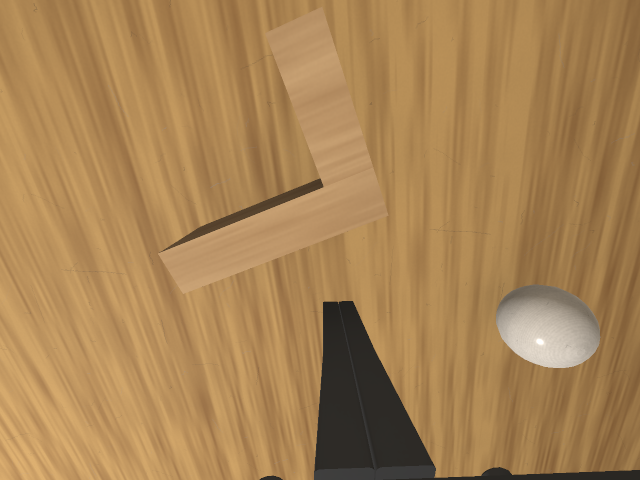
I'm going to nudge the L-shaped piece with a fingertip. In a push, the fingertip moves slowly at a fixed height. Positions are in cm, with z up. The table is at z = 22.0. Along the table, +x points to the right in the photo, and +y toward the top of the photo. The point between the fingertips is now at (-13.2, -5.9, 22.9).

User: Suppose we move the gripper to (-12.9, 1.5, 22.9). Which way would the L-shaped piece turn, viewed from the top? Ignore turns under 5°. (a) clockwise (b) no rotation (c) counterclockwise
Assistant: c
